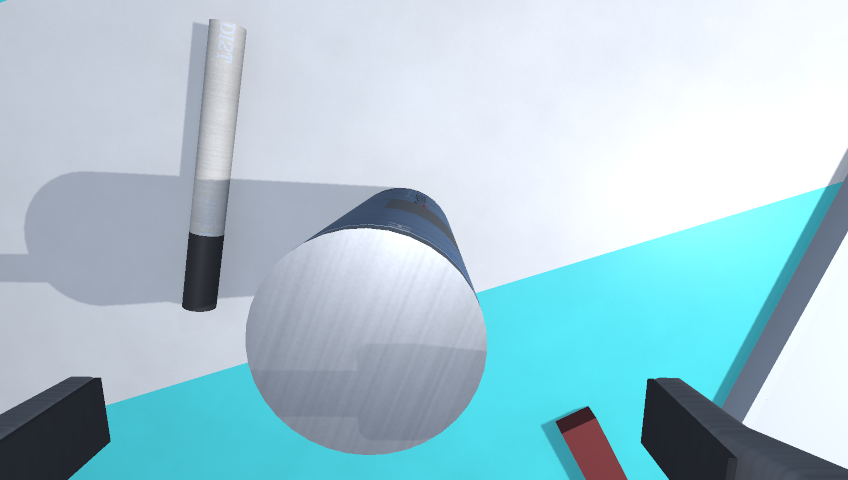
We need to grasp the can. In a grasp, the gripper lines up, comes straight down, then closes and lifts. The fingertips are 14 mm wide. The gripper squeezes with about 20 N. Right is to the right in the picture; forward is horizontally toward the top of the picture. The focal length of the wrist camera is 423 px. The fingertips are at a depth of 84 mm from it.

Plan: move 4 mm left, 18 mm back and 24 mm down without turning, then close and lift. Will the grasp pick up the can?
No
